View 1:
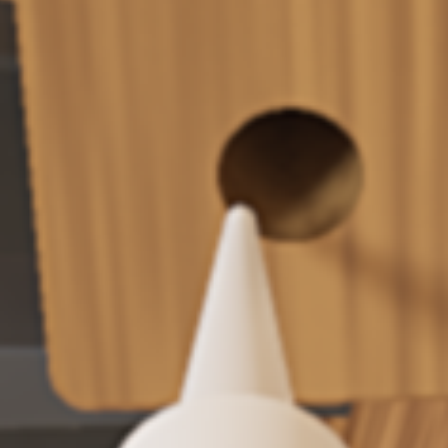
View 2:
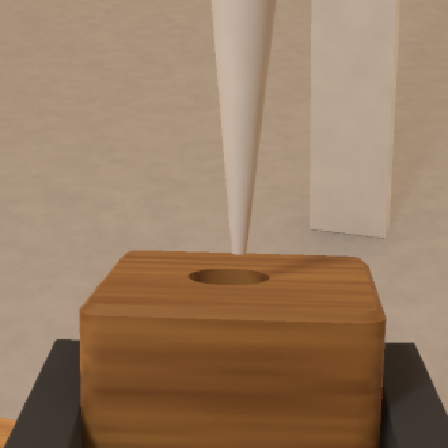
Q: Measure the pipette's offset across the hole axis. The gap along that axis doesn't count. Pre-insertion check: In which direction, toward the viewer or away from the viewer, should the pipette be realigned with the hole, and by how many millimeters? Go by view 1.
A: Toward the viewer, 1.6 mm
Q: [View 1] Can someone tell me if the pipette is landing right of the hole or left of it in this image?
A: It's landing left of it.
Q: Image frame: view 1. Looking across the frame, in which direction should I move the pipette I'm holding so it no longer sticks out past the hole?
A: To the right.
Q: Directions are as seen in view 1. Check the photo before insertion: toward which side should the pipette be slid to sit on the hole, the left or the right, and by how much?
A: The right, 3.6 mm
